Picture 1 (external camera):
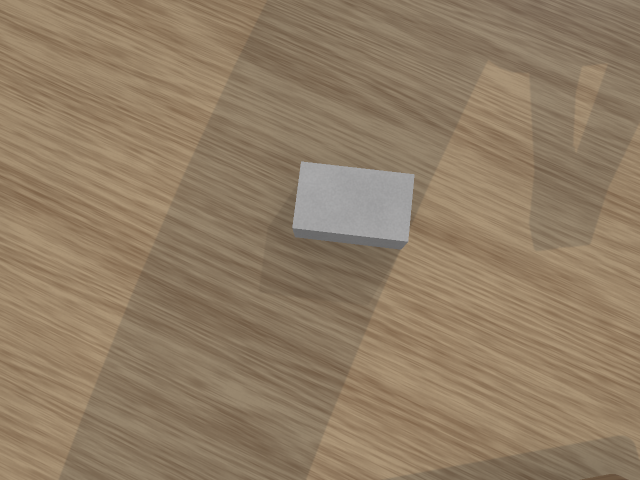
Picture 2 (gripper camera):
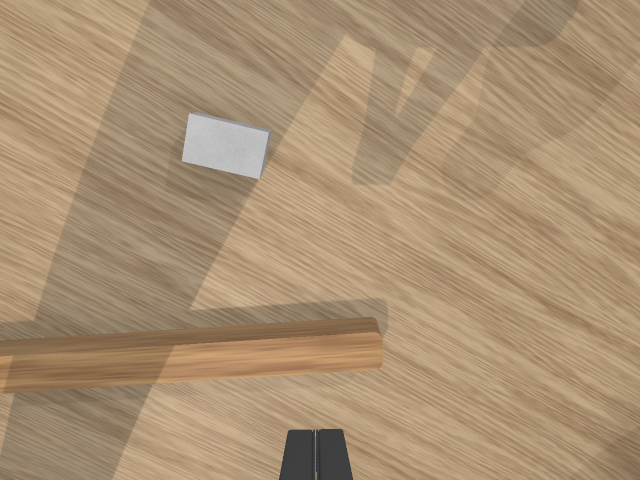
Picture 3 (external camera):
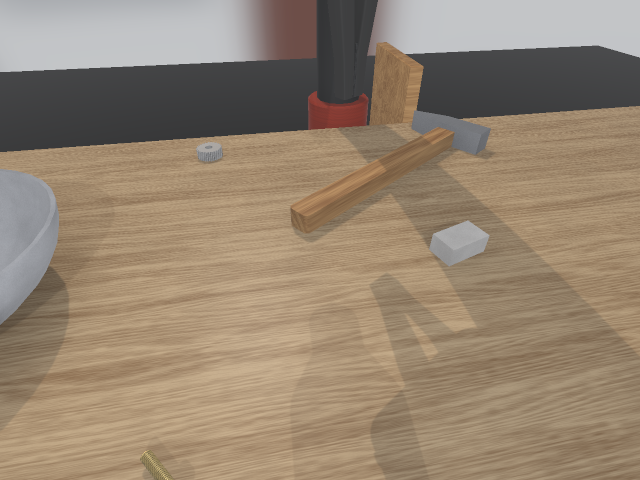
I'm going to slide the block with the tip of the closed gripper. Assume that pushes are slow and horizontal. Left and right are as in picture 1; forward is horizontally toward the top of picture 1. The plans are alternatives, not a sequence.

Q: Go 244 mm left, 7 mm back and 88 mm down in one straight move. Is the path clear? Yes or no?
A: Yes

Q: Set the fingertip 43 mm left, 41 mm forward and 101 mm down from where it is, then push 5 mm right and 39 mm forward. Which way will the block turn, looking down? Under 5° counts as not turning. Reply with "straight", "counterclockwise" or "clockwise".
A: counterclockwise

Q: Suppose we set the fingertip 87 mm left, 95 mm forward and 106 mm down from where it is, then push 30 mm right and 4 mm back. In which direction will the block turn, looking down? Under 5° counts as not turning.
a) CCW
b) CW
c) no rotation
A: b

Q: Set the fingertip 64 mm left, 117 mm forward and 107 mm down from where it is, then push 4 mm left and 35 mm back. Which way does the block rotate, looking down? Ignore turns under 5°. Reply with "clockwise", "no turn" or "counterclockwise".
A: counterclockwise

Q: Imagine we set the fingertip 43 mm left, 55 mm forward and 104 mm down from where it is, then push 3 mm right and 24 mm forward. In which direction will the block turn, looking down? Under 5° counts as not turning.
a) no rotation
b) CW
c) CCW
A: c

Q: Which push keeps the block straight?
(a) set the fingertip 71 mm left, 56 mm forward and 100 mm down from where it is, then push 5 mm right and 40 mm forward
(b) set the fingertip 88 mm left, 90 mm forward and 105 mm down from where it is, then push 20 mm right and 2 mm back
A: (b)
